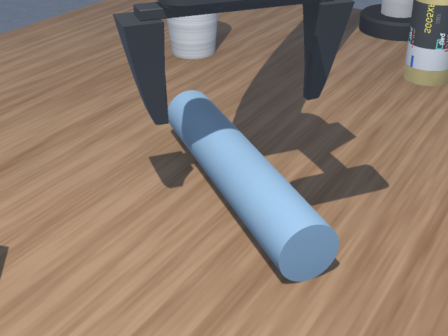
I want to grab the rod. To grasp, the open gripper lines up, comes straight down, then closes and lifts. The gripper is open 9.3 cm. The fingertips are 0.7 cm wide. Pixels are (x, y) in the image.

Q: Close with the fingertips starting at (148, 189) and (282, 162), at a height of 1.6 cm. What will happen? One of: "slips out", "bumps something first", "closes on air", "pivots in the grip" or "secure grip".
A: secure grip
